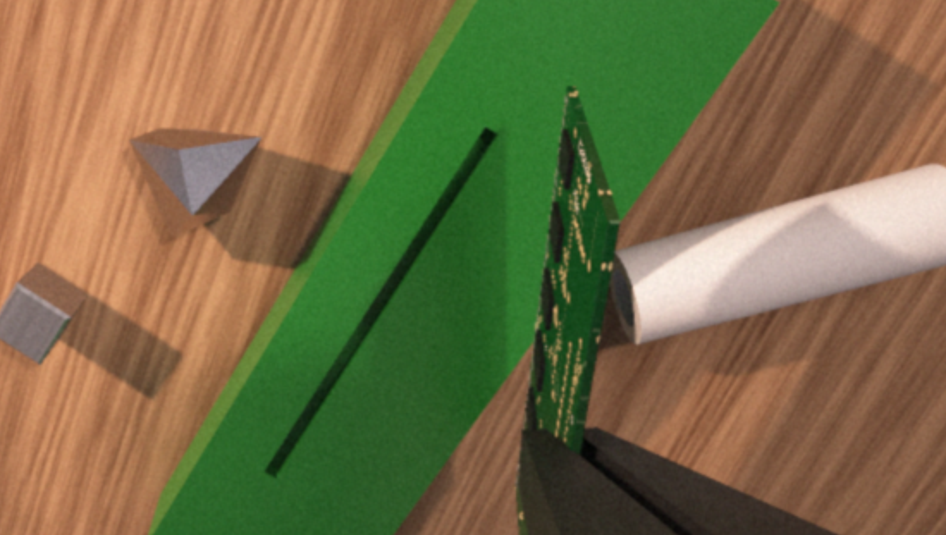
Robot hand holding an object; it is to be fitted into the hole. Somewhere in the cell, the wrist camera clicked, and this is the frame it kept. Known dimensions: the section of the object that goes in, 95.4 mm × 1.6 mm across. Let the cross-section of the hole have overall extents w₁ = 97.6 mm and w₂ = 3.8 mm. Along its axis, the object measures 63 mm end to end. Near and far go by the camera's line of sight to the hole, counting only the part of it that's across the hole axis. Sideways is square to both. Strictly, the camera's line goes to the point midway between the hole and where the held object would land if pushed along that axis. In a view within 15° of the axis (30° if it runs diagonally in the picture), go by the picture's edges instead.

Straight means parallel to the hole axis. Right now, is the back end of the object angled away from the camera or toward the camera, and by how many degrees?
Away from the camera, 7 degrees
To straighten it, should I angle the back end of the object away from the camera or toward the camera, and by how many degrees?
Toward the camera, 7 degrees
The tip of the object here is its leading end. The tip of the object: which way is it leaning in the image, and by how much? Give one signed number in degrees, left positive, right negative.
-12°
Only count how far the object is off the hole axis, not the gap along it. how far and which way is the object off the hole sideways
33.7 mm right
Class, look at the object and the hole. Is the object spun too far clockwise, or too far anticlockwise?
anticlockwise
